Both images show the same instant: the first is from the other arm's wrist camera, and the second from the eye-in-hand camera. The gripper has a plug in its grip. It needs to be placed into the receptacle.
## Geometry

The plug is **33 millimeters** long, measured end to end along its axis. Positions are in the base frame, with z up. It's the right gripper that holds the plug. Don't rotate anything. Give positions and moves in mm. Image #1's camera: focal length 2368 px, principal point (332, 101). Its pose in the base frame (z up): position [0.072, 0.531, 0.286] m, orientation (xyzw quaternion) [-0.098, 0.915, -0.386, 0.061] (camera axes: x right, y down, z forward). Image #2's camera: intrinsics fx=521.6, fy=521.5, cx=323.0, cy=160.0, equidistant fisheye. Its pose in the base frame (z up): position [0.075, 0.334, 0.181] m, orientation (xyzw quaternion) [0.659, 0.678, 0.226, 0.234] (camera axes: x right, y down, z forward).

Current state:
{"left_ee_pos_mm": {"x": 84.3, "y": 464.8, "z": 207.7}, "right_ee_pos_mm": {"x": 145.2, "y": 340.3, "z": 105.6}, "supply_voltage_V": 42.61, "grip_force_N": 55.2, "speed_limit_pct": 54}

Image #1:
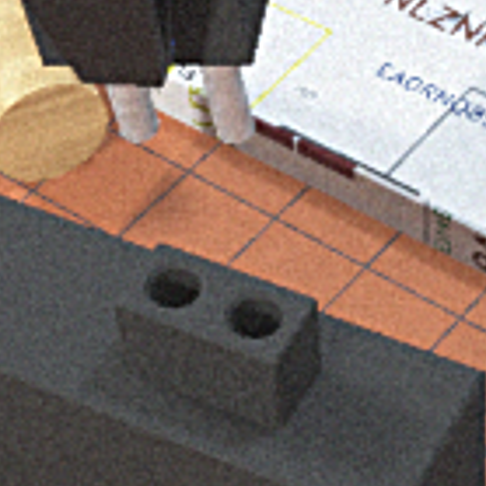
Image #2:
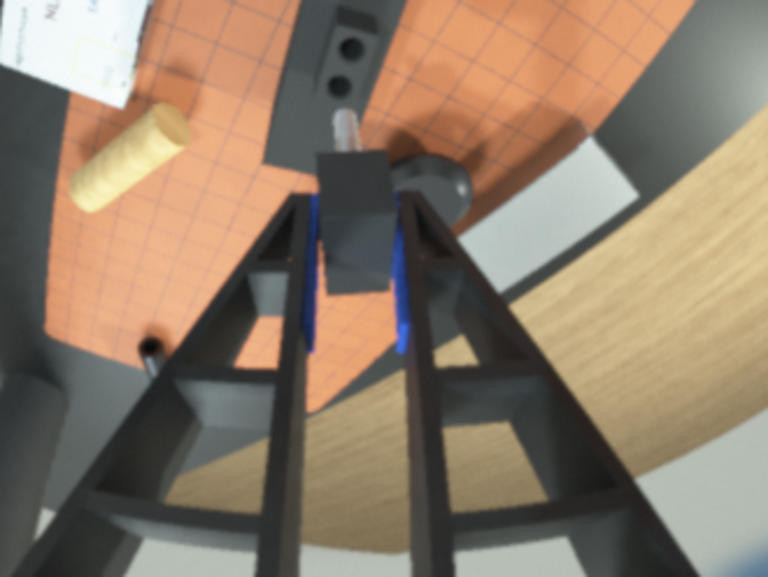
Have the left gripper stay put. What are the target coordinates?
{"x": 84.3, "y": 464.8, "z": 207.7}
